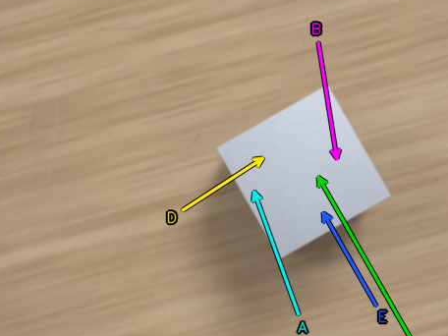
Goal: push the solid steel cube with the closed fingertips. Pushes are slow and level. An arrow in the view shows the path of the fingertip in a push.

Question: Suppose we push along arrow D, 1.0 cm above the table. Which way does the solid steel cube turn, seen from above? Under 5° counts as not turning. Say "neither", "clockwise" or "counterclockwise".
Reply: clockwise
